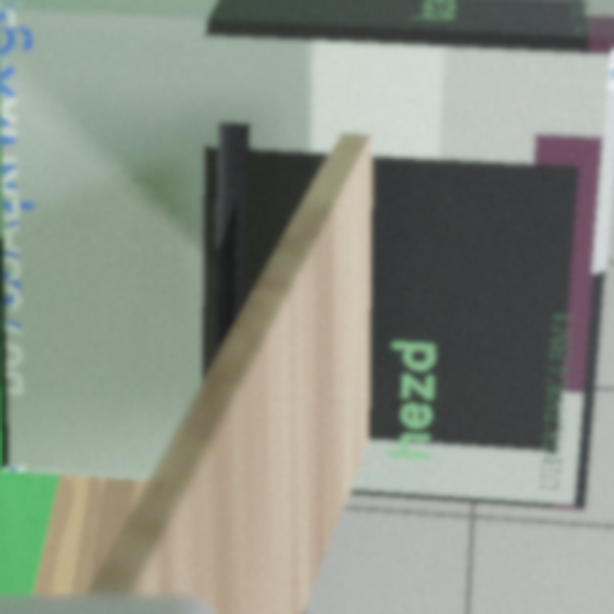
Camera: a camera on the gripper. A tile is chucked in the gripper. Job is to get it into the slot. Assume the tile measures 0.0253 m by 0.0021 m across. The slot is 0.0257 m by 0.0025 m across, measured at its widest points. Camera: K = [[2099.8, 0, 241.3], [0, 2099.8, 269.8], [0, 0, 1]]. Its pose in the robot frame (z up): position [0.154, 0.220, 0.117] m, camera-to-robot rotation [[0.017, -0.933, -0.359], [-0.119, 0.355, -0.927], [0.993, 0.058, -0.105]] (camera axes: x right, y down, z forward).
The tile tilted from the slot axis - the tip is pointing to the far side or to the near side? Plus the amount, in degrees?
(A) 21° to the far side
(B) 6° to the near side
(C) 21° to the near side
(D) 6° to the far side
B
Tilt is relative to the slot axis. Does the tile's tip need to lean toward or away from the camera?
It needs to lean away from the camera.
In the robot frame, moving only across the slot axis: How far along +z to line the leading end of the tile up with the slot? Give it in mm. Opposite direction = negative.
-10.1
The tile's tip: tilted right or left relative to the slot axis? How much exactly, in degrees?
Right, 6°
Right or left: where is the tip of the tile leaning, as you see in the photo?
right
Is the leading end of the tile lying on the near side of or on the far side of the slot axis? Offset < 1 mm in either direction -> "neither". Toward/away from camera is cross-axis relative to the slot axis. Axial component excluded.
Near side
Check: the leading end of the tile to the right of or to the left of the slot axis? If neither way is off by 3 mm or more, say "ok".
Right
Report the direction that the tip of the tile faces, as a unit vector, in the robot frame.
[0.09, -0.99, 0.13]
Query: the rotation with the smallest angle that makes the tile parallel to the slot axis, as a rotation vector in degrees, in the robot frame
[7, 0, -5]
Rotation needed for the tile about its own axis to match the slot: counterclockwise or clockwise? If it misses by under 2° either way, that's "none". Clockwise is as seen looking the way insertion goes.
none
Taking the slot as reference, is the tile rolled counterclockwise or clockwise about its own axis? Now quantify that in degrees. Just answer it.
Counterclockwise, 1°
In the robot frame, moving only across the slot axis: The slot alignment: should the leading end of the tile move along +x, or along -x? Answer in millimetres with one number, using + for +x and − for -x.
-2.8
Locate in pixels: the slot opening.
(232, 280)
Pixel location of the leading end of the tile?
(355, 292)
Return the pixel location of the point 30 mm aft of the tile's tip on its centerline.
(258, 506)
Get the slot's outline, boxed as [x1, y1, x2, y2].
[214, 121, 250, 431]
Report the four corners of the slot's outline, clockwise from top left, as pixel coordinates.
(218, 121), (250, 123), (244, 431), (214, 429)
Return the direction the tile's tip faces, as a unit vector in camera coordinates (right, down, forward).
[0.24, -0.42, 0.87]
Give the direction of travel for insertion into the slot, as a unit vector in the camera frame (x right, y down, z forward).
[0.12, -0.35, 0.93]
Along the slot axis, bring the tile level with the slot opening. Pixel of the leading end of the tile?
(362, 254)
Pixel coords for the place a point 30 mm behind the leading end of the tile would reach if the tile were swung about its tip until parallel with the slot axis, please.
(321, 475)
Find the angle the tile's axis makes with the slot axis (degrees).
9°
